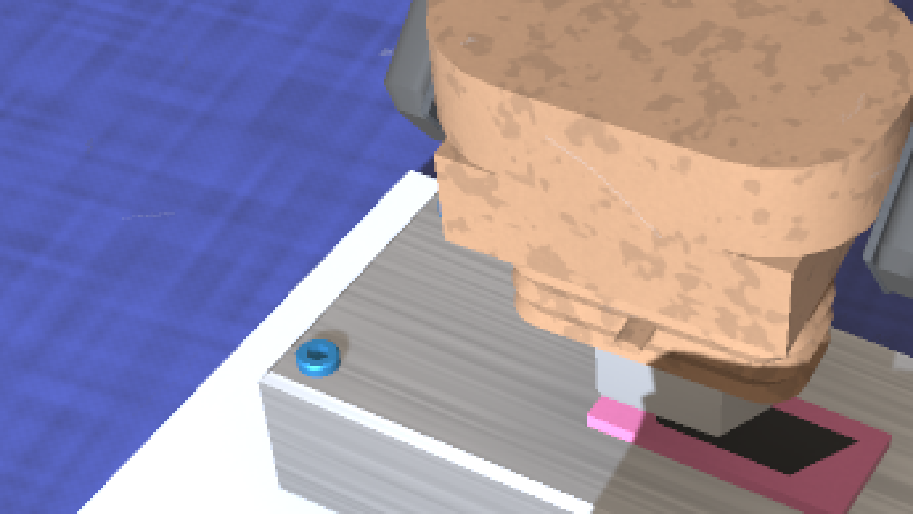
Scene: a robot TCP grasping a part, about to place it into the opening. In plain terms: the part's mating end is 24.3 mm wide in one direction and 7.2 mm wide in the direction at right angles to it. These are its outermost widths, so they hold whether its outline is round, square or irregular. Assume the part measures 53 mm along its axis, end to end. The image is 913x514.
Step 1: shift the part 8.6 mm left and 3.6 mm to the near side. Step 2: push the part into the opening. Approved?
No. That move goes the wrong way. Tilt the part's top 3° to the far side, pivoting on its tip. Twist it 3° clockwise, as seen from its top. Shift the part 8.6 mm right and 3.6 mm to the near side. Then guide it straight in.
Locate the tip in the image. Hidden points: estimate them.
(671, 397)
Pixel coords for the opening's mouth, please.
(739, 424)
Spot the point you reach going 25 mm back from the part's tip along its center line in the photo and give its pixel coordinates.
(672, 243)
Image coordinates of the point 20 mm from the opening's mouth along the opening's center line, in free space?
(750, 298)
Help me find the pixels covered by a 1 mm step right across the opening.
8.2
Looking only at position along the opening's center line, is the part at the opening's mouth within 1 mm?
Yes
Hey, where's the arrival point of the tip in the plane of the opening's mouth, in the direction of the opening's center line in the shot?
(670, 399)
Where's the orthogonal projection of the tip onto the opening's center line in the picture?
(739, 422)
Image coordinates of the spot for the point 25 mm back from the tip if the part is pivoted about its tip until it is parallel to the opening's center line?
(677, 235)
